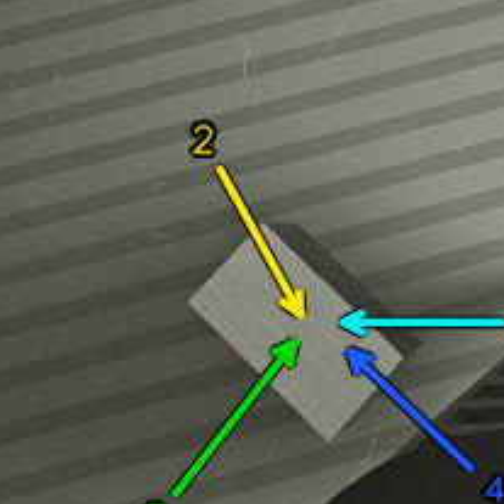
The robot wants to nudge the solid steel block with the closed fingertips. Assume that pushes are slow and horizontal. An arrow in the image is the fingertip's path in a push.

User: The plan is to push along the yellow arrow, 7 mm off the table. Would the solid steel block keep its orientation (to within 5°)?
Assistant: Yes.
